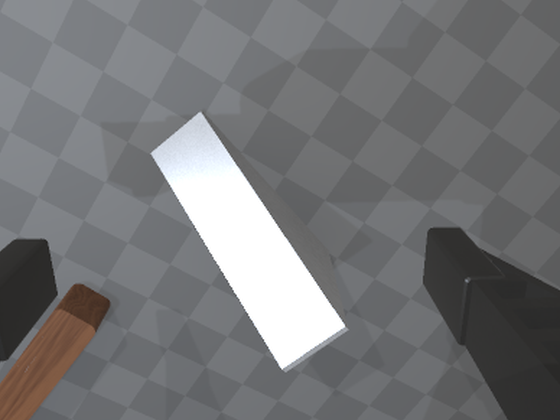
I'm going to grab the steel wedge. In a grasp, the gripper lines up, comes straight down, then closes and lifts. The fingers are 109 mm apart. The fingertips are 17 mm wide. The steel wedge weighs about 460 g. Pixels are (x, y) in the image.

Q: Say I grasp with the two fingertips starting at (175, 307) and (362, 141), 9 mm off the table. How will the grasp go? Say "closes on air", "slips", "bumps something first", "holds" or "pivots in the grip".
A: holds
